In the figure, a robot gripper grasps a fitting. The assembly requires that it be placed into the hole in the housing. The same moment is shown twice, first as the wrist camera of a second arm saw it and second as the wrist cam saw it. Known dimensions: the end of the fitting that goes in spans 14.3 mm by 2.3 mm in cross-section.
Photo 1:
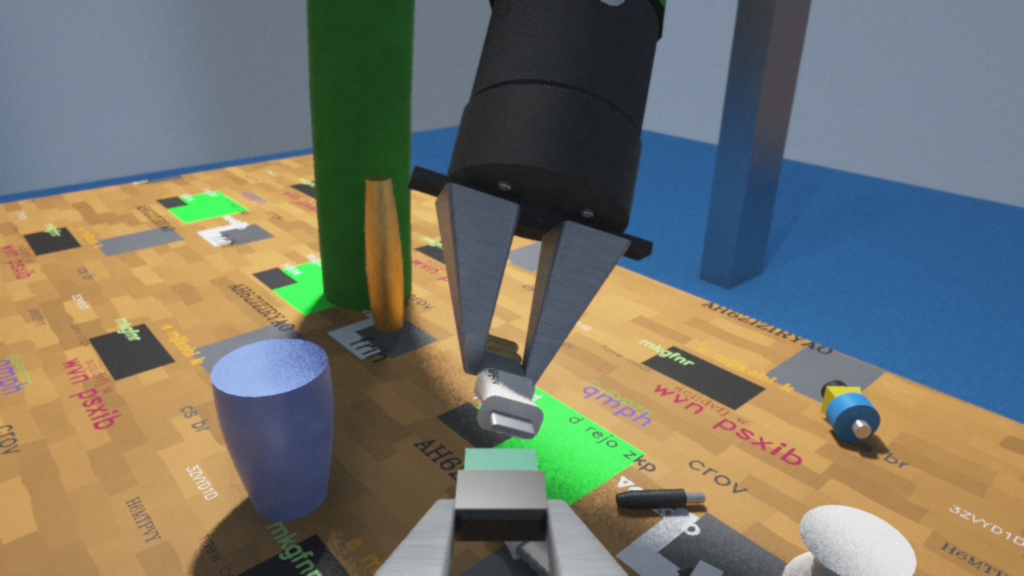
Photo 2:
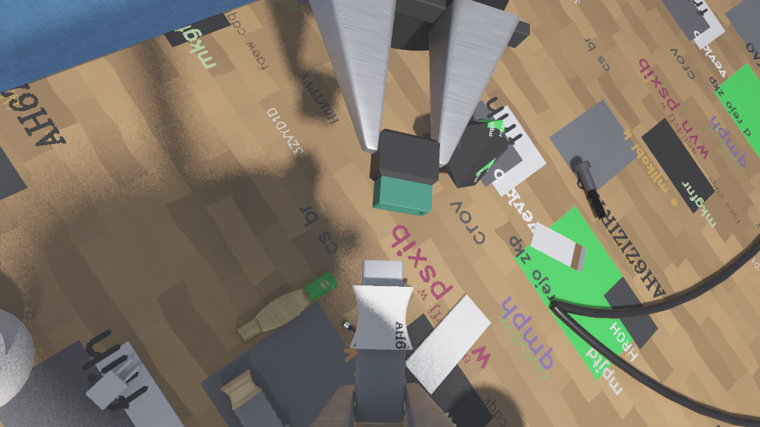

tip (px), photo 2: (383, 260)
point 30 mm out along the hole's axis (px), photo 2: (396, 296)
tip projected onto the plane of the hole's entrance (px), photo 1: (514, 469)
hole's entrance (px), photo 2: (401, 210)
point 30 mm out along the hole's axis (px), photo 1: (500, 399)
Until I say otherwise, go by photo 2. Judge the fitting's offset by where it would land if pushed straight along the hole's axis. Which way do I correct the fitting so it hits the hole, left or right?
right
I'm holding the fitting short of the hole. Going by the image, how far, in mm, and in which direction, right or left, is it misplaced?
5.1 mm, left
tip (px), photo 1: (513, 431)
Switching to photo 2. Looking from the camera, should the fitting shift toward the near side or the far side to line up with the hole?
Near side
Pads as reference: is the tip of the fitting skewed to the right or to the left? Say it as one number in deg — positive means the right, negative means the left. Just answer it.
3.1
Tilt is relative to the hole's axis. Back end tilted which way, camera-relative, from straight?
Away from the camera.
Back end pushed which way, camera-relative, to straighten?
Toward the camera.
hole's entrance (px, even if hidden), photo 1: (500, 458)
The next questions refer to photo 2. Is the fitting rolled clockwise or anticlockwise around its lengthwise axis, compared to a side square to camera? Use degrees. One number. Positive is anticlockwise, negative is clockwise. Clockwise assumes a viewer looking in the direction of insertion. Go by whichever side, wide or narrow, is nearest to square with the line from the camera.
-1.1
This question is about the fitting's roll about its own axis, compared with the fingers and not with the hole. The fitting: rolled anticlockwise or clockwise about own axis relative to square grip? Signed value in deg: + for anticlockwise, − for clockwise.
0.2
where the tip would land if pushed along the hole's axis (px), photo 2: (387, 210)
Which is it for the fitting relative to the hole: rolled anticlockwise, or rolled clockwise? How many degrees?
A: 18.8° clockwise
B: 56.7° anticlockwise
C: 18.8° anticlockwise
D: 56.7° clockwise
C
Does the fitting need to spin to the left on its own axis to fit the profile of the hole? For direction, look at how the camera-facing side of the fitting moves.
no
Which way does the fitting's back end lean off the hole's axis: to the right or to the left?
right
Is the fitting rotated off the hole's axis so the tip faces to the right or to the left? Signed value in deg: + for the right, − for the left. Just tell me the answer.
-2.4
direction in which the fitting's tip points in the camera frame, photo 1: [0.10, 0.30, -0.95]
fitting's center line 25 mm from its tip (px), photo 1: (505, 394)
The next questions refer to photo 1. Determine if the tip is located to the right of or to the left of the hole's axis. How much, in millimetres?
3.9 mm right
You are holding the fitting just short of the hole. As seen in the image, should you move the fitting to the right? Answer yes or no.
No
